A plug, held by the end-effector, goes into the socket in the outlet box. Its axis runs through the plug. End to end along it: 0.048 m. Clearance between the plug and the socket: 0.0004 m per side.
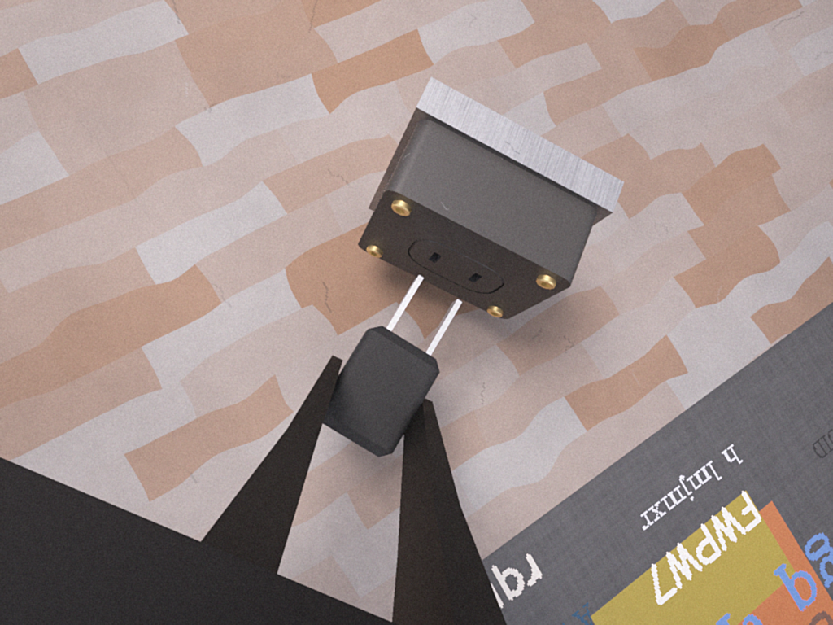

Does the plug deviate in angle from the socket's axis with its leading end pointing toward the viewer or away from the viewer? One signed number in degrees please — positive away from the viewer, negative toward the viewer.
-6

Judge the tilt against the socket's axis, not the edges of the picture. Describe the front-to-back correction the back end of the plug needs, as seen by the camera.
Leaning toward the camera

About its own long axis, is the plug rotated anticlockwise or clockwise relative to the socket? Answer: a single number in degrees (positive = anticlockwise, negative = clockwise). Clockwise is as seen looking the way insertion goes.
1

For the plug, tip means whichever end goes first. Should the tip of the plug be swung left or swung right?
It should be swung left.

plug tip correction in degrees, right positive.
-7

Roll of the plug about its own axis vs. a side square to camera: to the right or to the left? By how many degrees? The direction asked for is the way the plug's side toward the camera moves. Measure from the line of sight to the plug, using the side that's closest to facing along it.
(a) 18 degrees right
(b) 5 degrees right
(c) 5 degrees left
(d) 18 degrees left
b

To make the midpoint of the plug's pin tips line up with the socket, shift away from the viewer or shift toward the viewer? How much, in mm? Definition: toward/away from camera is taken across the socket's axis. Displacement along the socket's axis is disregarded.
toward, 4 mm

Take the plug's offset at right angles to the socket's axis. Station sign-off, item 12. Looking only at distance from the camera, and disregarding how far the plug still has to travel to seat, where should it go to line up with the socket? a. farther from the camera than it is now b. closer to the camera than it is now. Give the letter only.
b

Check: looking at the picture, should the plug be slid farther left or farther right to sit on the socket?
Farther right

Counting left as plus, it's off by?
2 mm
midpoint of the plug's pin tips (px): (438, 289)
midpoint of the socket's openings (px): (454, 267)
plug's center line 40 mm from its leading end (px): (365, 412)
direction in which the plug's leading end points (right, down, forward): [0.51, -0.84, 0.19]
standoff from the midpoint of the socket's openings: 6 mm
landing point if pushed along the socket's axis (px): (447, 270)
